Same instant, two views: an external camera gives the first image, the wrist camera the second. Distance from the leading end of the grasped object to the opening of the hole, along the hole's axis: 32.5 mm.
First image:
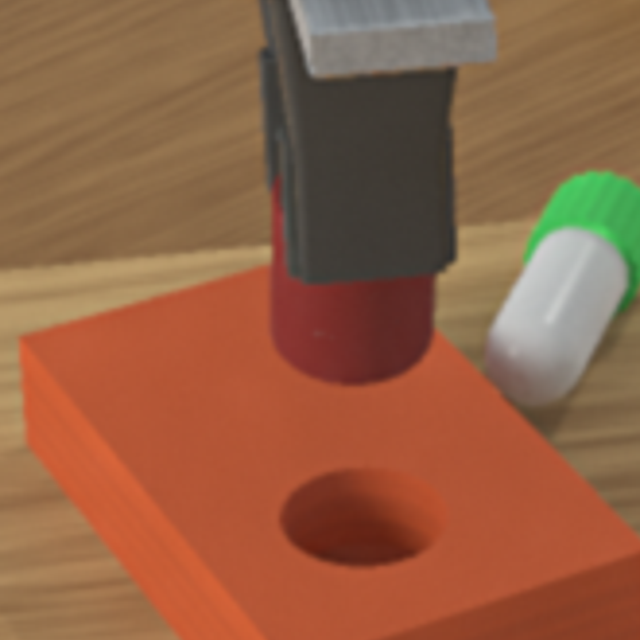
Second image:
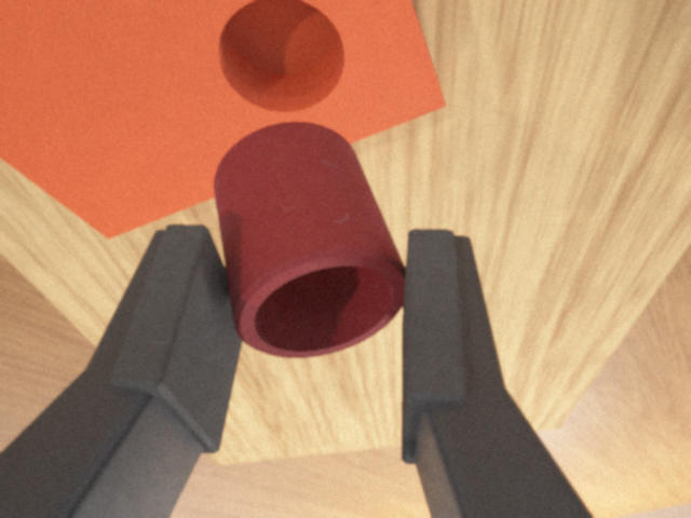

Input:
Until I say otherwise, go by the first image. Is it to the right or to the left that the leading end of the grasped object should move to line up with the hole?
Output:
Right

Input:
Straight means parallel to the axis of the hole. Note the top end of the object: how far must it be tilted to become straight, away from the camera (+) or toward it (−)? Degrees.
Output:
11°

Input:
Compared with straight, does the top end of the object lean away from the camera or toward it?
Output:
toward

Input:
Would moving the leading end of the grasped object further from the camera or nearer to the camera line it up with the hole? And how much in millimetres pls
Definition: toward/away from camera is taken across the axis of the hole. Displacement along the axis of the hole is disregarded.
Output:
1.0 mm further

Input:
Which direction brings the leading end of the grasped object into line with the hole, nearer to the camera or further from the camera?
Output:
Further

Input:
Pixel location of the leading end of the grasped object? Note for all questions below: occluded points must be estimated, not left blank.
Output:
[351, 327]

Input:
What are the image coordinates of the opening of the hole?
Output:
[363, 516]

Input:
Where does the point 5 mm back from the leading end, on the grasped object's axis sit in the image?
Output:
[352, 300]

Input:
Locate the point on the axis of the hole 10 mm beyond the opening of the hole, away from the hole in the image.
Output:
[362, 458]

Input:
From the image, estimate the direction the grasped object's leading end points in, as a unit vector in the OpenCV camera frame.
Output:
[-0.04, 0.73, 0.68]

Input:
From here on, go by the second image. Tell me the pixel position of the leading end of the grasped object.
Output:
[288, 184]

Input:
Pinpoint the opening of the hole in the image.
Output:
[282, 59]

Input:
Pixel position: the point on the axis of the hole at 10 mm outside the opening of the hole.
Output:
[282, 90]

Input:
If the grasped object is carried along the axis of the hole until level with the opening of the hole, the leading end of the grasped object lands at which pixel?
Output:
[287, 65]

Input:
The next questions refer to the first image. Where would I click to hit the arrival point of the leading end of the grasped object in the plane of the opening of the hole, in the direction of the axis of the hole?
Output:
[355, 520]

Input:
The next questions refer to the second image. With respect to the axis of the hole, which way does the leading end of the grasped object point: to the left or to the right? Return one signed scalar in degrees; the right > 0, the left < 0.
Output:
-10
